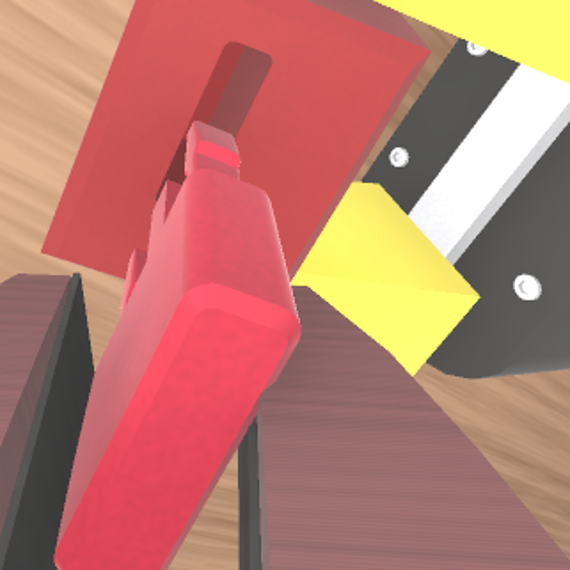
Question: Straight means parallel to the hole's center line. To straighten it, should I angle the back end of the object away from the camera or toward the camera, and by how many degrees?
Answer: Away from the camera, 7 degrees
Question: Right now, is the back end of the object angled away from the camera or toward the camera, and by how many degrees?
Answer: Toward the camera, 7 degrees
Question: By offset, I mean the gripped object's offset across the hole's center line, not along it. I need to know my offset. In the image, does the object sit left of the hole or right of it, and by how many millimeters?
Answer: Left of it, 3.4 mm
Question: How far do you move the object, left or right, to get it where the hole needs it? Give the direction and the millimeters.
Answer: 3.4 mm right
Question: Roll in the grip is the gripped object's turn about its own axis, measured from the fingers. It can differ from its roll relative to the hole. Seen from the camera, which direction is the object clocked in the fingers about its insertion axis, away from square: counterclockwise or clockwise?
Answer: clockwise
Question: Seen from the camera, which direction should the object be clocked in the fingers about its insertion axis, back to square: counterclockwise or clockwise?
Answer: counterclockwise
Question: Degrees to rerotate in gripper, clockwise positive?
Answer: -23°
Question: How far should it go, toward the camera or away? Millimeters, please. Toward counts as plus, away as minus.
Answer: +8.4 mm
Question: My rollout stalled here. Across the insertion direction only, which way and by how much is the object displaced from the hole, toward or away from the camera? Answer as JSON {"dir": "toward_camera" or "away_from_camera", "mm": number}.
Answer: {"dir": "away_from_camera", "mm": 8.4}
